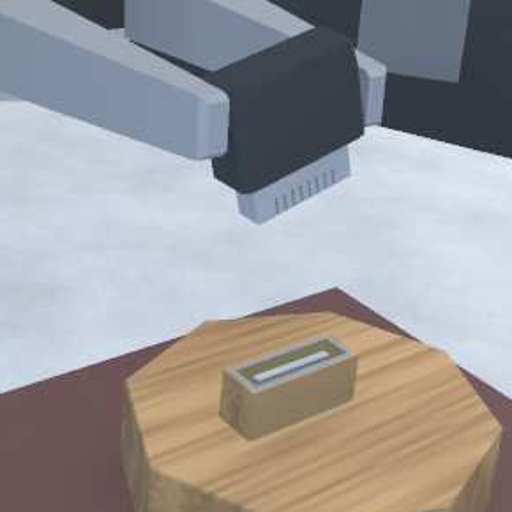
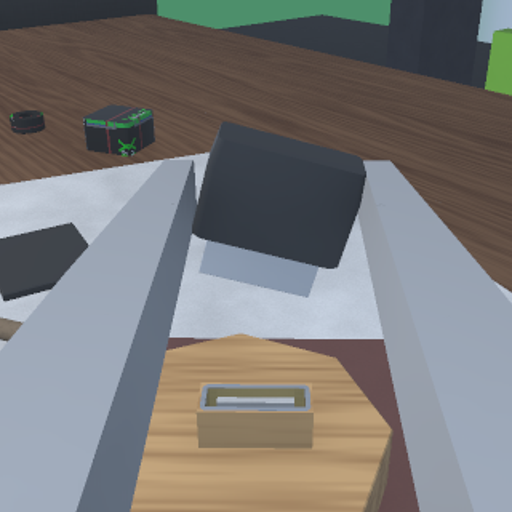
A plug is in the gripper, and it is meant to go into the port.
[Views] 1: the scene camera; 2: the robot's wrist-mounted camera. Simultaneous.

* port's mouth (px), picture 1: (292, 361)
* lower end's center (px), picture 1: (296, 194)
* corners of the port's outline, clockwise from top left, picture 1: (235, 370), (326, 338), (346, 353), (255, 386)
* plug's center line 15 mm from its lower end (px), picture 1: (287, 127)
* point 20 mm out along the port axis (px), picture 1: (302, 273)
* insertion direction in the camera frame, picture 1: [-0.12, 0.93, 0.35]
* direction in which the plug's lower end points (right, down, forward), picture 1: [0.07, 0.86, 0.51]
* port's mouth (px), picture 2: (255, 397)
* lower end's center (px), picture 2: (254, 277)
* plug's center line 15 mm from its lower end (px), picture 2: (273, 214)
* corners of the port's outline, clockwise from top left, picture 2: (207, 387), (304, 388), (305, 407), (204, 406)
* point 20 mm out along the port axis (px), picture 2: (254, 327)
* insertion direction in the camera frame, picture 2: [0.00, 0.90, 0.44]
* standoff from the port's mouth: 35.1 mm
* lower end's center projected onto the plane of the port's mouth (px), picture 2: (255, 409)
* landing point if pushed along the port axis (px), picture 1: (279, 353)
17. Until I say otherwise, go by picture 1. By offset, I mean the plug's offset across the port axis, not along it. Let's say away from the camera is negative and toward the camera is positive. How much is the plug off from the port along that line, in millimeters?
-2.8 mm
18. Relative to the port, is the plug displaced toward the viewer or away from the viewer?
Away from the viewer
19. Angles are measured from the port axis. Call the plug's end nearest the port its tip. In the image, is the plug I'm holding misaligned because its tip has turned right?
Yes
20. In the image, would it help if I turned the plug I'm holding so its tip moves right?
No
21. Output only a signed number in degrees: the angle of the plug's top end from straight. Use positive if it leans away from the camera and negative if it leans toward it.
-10
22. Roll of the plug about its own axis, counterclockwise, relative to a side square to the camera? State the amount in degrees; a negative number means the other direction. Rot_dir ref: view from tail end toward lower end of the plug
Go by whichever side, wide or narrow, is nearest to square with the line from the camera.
+35
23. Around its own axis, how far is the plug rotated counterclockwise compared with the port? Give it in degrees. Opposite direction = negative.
0
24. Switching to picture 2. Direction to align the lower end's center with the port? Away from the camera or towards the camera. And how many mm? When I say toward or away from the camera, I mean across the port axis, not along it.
3.9 mm away
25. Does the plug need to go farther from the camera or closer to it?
Farther from the camera, by 3.9 mm.
